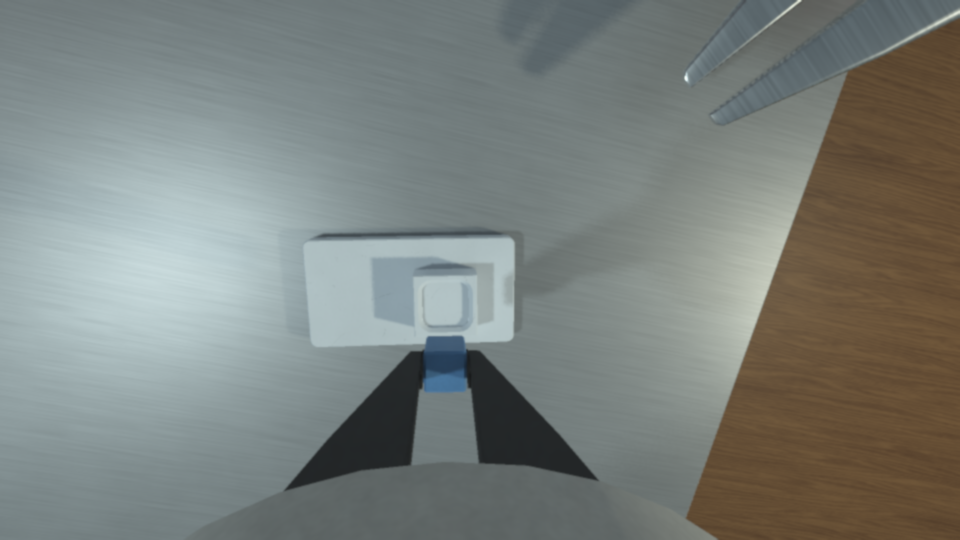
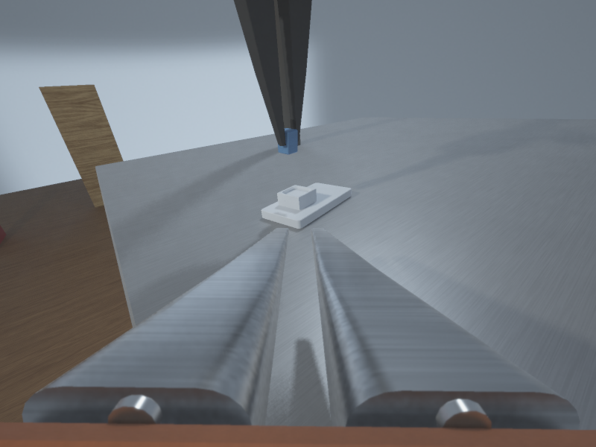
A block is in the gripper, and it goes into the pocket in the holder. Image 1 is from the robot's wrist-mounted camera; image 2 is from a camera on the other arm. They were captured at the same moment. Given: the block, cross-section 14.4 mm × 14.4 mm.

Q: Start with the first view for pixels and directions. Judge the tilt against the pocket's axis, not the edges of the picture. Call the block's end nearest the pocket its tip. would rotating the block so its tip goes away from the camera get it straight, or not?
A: no
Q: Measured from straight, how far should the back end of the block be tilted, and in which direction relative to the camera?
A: 5°, away from the camera
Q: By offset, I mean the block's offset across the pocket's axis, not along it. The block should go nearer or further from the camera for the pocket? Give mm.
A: Nearer, 6.8 mm.
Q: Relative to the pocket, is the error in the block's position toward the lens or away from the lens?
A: Away from the lens
